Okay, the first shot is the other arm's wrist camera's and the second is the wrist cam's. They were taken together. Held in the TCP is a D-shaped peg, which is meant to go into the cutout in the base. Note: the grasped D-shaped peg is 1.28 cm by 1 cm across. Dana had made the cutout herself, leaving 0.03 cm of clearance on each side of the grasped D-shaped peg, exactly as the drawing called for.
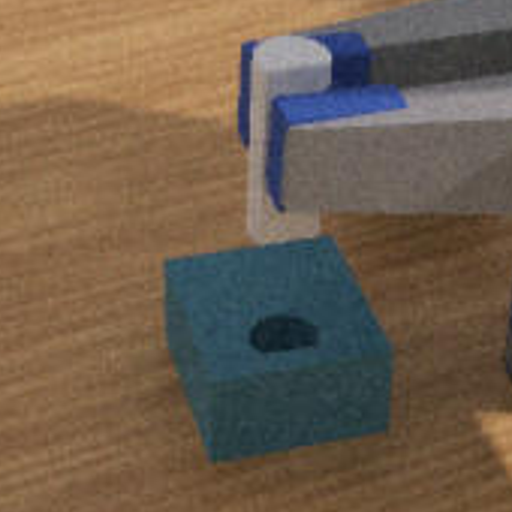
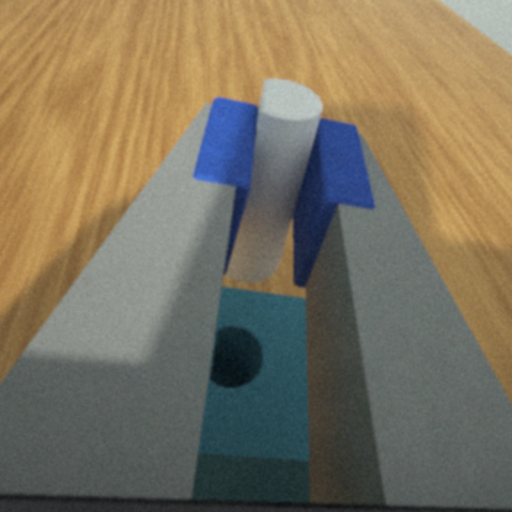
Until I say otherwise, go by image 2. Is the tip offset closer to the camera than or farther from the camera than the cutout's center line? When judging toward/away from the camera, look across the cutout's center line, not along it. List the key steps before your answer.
Image 2: tip at (247, 256), cutout at (232, 354)
Image 1: tip at (282, 229), cutout at (285, 335)
Let g be the gap along the axis, d the offset away from image 2's camera, and s the offset to the right in image 2
s ≈ -3.3 mm
In image 2 it looks 16.0 mm out along the axis: 0.57 g + 0.82 d + 0.02 s = 16.0
In image 1 it looks 18.5 mm out along the axis: 0.78 g - 0.07 d + 0.62 s = 18.5
Solving: g = 26.4 mm, d = 1.2 mm
So: Farther
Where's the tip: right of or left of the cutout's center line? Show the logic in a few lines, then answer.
Tip at (247, 256), cutout at (232, 354)
Gap along the axis ≈ 26.3 mm
Pushed straight in, it lands at (219, 344)
Its miss has a component of 15.2 px left
Scale that way ≈ 4.66 px/mm
Offset = 15.2 / 4.66 = 3.3 mm
So: Left
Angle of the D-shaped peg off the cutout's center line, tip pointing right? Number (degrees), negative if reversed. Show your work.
Tip at (247, 256)
30 mm back along its center line: (278, 127)
If it were straight, that would be at (287, 129)
The difference has a component of 9.7 px left
At about 5.9 px/mm, that's 9.7 / 5.9 = 1.6 mm
Its rear end leans asin(1.6 / 30) = 3° that way, so its tip points right
So: +3
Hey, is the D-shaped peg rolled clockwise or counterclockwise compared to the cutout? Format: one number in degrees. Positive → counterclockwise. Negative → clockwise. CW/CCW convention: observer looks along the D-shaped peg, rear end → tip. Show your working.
Across its tip, its midline runs from (224, 254) to (270, 258)
Matched to the cutout, that would run from (224, 253) to (270, 259)
So it's rolled about 1° counterclockwise
So: +1
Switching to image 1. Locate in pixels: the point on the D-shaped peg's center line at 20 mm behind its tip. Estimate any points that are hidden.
(287, 136)
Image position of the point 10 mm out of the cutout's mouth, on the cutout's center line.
(286, 292)
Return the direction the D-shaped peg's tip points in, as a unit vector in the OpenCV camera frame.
[-0.06, 0.80, 0.60]
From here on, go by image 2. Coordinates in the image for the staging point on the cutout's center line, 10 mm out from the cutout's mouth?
(242, 323)
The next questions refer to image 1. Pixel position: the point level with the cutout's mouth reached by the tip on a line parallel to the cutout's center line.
(279, 347)
